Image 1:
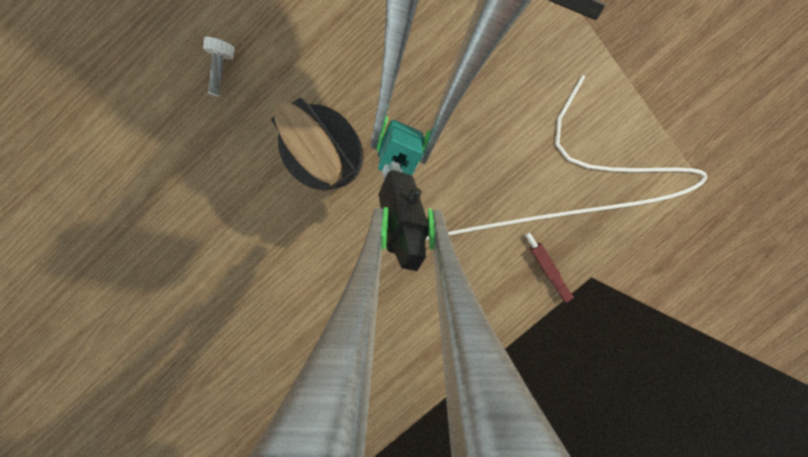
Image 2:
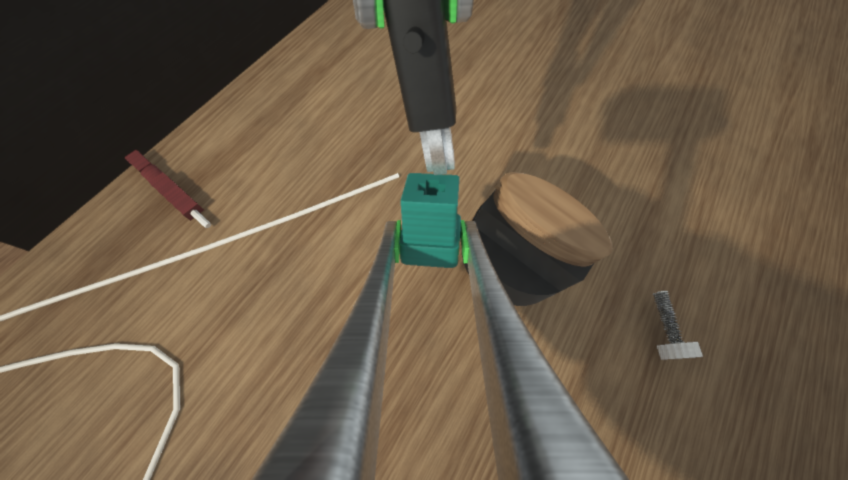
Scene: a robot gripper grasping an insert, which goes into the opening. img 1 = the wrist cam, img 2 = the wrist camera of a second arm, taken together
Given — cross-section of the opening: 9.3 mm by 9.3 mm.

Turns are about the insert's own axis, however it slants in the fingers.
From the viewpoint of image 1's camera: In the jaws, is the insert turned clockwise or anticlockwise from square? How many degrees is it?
clockwise, 22°
